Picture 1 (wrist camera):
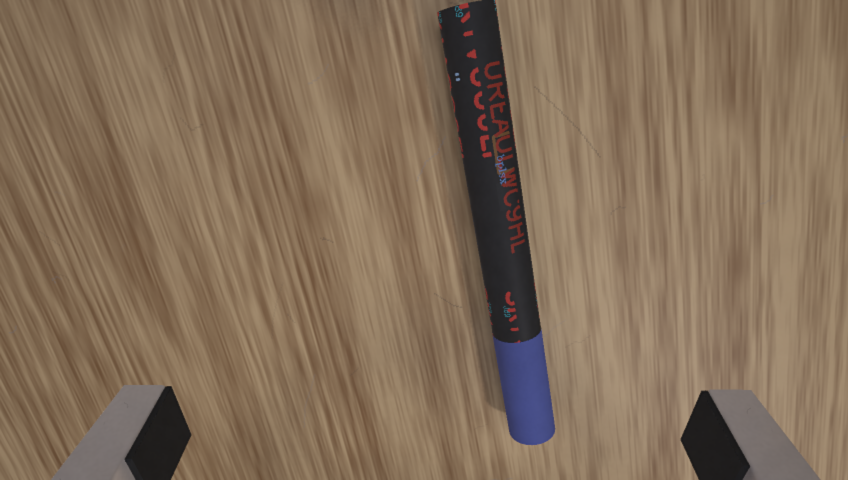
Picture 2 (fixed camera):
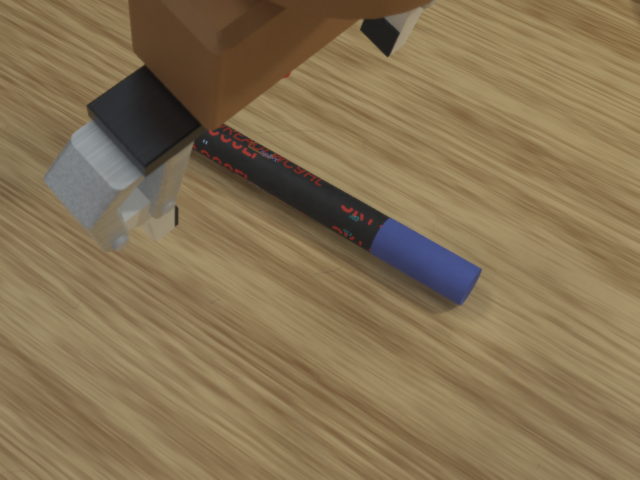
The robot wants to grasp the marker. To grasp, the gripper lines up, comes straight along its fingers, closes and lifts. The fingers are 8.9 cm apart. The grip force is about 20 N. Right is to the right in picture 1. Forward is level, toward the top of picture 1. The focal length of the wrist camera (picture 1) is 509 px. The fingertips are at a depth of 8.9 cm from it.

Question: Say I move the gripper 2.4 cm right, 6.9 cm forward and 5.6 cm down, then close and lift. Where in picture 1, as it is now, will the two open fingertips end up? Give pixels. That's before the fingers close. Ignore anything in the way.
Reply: [350, 20] and [727, 17]

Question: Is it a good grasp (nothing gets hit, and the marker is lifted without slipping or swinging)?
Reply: No.

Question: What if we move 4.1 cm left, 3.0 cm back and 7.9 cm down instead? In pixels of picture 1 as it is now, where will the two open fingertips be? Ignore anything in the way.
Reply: [185, 337] and [445, 338]

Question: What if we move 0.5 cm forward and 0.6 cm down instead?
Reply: [193, 367] and [679, 371]

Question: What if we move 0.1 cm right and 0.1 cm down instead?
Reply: [190, 405] and [689, 409]

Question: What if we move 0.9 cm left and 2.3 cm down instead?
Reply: [192, 345] and [599, 347]

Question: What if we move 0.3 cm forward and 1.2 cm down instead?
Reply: [207, 360] and [663, 363]

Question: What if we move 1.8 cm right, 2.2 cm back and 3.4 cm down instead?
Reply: [326, 400] and [681, 403]
